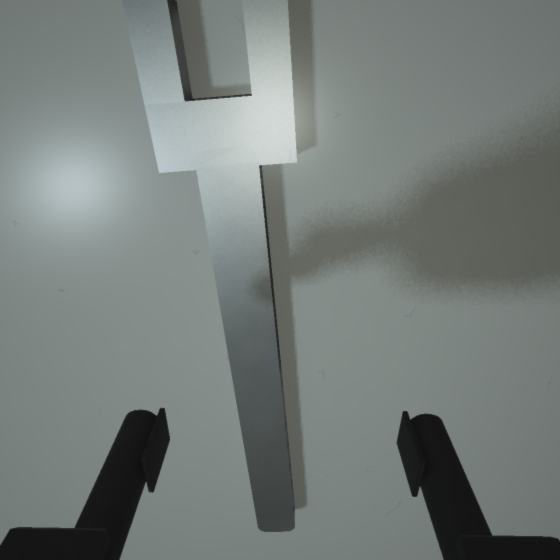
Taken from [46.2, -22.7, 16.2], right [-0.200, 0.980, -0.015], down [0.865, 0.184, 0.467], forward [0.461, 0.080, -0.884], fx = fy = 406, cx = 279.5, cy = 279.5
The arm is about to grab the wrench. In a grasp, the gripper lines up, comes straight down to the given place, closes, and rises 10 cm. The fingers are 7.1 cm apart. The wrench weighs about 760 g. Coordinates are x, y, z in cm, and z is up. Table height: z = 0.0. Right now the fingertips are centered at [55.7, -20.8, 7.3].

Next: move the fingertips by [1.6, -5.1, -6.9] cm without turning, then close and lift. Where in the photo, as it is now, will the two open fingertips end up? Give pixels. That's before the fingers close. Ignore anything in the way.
[93, 315] and [245, 316]

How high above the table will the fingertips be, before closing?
0.4 cm

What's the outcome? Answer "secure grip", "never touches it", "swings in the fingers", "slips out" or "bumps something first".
bumps something first

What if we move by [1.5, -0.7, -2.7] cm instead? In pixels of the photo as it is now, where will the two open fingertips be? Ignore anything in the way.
[166, 393] and [352, 396]
